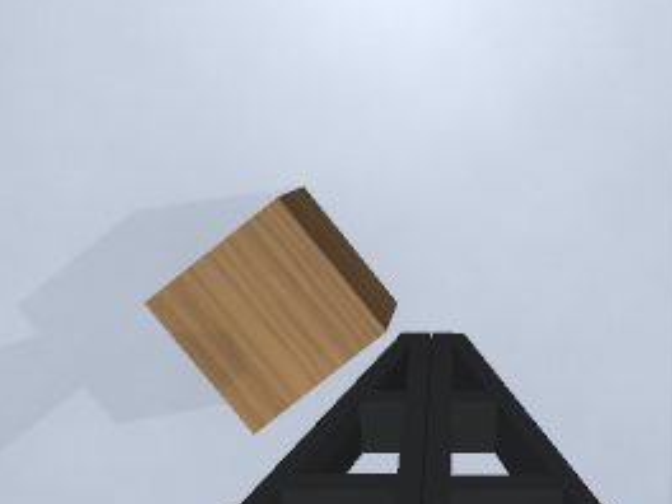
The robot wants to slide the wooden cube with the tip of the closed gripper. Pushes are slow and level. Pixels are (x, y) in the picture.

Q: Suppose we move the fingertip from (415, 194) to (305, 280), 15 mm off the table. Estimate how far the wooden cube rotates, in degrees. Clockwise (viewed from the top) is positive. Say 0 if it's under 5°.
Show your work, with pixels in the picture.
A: In the picture, it goes mostly left.
The center of mass is at (280, 303).
The push's line passes through the center of mass.
Pushing left, through the center of mass, slides it with almost no turn.
Answer: 0
